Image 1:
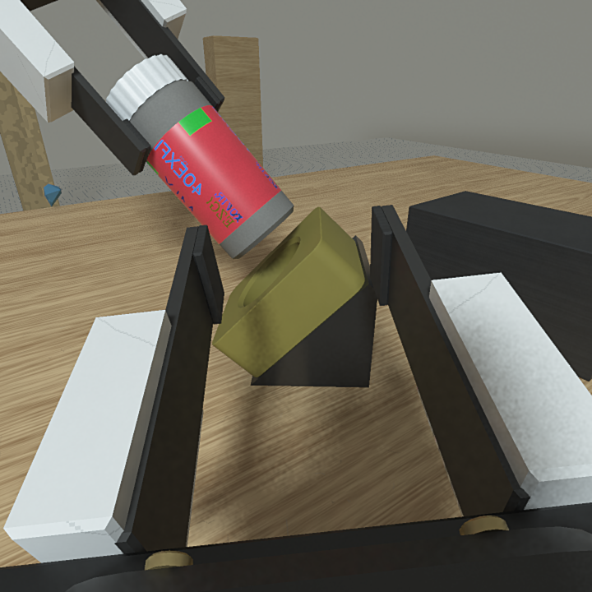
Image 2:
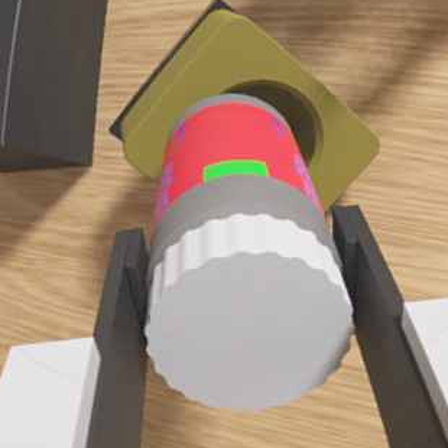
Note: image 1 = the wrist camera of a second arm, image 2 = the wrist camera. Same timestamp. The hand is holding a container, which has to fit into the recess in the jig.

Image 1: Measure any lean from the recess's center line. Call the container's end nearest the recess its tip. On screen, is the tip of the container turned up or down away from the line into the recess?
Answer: down

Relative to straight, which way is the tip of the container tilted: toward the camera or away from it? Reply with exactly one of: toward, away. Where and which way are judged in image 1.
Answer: toward

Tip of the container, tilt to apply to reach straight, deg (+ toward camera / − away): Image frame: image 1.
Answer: -6°

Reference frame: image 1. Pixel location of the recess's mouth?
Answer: [268, 271]

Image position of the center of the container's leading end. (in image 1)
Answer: [265, 235]

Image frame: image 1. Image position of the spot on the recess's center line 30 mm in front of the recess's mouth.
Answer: [219, 229]

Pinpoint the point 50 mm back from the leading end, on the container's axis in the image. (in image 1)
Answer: [192, 150]

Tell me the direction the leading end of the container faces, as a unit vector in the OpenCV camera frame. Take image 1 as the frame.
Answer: [0.64, 0.74, 0.20]

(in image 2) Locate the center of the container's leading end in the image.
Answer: [230, 153]

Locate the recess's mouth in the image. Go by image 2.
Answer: [258, 146]

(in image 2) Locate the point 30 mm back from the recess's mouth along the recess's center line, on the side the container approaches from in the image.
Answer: [286, 180]

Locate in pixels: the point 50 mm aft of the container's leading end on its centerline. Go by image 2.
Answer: [239, 239]

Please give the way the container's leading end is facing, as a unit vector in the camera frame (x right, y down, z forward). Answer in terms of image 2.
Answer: [-0.07, -0.63, 0.77]

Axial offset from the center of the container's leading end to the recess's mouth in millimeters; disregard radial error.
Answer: 12.1 mm

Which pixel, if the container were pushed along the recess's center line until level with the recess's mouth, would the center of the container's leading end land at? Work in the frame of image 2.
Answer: [222, 141]

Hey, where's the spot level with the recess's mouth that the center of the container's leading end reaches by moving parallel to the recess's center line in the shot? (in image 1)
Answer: [284, 252]
